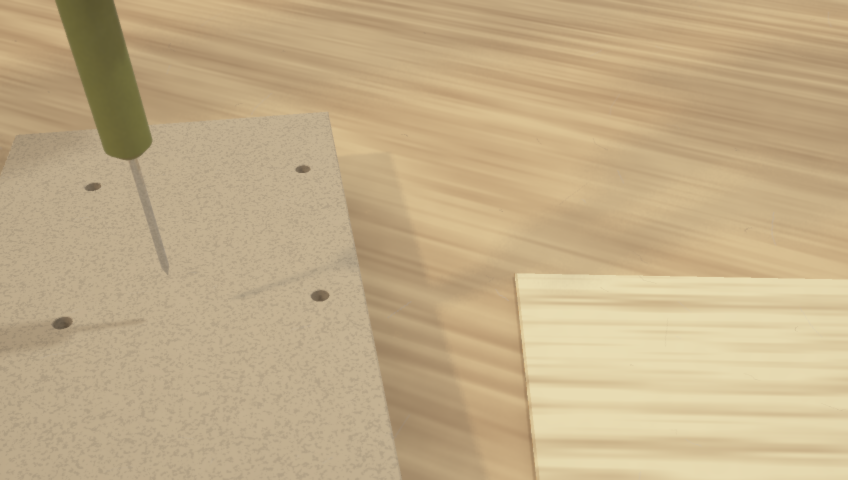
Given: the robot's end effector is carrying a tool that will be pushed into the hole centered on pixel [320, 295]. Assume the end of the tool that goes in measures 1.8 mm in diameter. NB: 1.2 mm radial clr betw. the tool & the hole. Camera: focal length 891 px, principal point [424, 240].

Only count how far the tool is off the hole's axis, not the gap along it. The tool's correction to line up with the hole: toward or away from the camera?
Away
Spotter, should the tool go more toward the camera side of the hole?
No
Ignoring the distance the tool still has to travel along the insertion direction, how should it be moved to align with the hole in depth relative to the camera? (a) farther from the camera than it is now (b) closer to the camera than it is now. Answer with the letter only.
a
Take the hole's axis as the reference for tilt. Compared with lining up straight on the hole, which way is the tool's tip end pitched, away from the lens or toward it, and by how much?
Away from the lens, 5°
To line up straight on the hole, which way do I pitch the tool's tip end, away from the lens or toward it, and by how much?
Toward the lens, 5°
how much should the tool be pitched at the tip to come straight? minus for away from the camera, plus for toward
+5°
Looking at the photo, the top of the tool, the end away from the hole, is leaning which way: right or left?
left
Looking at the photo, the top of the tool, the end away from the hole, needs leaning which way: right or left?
right
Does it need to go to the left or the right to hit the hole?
right
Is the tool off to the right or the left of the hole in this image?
The left
